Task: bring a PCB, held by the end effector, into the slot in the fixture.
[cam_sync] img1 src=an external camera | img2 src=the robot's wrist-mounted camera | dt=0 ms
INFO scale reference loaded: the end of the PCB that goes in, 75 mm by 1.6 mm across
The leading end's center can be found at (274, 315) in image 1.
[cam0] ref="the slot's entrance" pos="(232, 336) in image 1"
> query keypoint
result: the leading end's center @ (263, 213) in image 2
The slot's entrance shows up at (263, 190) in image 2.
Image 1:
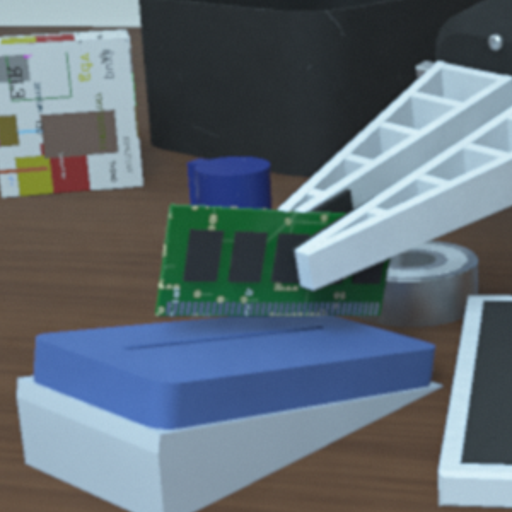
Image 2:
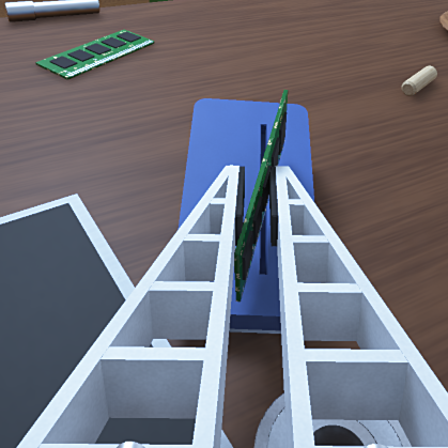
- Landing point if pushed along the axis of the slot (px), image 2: (262, 220)
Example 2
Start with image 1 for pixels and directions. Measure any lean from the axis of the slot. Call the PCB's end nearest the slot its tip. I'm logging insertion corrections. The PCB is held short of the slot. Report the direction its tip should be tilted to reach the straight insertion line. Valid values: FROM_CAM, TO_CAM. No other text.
TO_CAM
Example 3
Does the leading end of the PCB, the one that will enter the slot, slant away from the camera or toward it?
away
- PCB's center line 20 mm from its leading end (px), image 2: (264, 179)
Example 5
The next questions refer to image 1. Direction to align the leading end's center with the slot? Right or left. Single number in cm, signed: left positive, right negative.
1.08
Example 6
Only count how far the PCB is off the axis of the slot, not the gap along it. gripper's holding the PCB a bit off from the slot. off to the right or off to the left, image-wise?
to the right
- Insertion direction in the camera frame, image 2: [-0.08, 0.66, 0.75]
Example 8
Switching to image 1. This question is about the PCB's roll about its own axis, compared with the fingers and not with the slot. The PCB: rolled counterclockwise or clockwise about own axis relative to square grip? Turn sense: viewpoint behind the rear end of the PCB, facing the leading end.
Clockwise
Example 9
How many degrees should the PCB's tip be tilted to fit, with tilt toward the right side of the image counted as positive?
3°
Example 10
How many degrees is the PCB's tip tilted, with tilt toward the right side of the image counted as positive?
-3°
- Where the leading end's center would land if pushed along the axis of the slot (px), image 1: (272, 333)
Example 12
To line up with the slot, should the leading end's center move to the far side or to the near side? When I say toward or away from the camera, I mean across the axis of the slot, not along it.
Near side
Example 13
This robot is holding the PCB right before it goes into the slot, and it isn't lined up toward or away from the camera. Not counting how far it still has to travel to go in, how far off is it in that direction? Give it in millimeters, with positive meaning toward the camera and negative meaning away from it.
-10.3 mm
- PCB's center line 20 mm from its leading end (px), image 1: (285, 246)
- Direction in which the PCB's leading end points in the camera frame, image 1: [-0.17, 0.95, 0.27]
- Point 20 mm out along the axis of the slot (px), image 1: (239, 265)
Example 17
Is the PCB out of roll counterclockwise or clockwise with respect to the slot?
Clockwise
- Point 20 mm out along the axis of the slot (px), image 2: (268, 157)
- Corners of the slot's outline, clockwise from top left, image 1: (124, 347), (320, 326), (326, 328), (130, 349)
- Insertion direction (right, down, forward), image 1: [-0.12, 0.97, 0.23]
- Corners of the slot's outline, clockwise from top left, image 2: (261, 125), (266, 126), (266, 272), (260, 271)
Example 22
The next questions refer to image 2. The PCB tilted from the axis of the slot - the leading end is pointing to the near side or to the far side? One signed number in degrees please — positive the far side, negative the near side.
1
